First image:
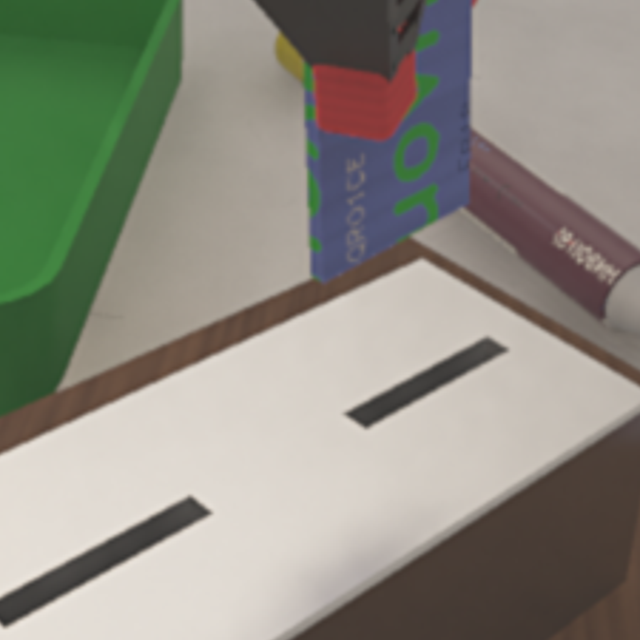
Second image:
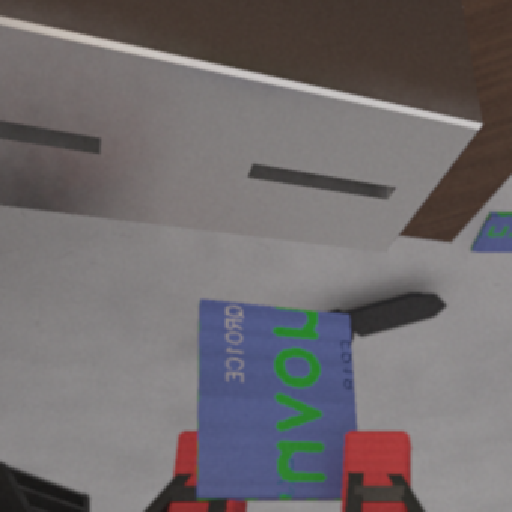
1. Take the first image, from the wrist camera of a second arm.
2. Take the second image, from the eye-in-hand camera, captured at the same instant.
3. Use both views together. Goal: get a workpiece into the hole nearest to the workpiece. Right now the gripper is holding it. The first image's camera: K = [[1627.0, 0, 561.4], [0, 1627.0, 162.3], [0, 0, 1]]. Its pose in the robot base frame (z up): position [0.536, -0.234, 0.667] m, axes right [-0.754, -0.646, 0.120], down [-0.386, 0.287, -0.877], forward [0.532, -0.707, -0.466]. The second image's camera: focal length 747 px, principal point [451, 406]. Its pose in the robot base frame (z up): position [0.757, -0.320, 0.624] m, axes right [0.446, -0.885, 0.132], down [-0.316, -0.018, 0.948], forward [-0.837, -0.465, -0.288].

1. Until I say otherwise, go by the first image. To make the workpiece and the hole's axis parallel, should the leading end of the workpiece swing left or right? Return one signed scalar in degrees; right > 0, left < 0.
-4
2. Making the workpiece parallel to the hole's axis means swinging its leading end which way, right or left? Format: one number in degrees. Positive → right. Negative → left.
-4
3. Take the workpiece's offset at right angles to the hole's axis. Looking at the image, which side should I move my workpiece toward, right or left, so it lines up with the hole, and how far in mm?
Right, 5.9 mm
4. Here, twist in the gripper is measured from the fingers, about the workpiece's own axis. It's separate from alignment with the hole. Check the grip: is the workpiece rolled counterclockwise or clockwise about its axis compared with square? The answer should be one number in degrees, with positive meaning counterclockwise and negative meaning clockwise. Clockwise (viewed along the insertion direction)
-24
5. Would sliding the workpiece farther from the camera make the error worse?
No
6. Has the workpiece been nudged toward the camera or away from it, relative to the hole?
Toward it
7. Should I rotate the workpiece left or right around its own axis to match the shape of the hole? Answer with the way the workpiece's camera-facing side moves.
left
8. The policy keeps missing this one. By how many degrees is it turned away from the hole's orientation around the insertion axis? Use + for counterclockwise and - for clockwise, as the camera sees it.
2°
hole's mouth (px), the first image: [429, 380]
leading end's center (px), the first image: [393, 239]
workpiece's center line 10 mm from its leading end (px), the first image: [392, 163]
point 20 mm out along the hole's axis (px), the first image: [443, 246]
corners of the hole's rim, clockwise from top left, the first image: [341, 413], [487, 335], [510, 349], [365, 429]
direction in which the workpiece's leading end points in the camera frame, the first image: [-0.04, 0.88, 0.47]
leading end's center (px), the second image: [276, 309]
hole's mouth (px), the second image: [324, 182]
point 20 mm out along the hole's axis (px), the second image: [334, 284]
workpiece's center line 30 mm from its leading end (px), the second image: [282, 486]
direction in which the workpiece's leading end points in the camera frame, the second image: [-0.11, -0.93, 0.36]
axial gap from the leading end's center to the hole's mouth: 25.1 mm
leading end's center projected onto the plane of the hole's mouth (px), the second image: [267, 176]
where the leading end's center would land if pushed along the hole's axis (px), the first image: [378, 415]
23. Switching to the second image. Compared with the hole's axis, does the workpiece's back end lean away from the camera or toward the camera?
toward
